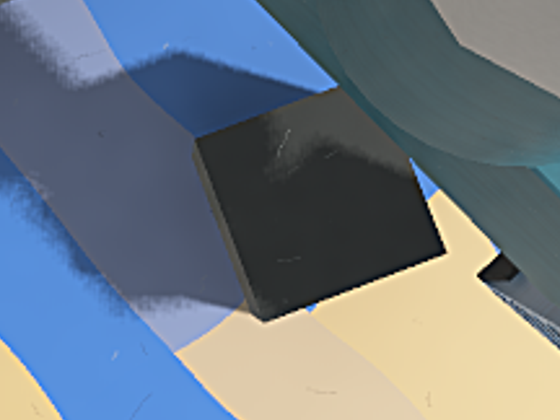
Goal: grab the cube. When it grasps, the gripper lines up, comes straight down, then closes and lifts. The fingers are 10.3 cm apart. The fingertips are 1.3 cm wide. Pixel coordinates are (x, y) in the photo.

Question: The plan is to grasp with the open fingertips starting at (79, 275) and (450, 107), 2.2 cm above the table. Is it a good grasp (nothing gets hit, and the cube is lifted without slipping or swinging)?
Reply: Yes
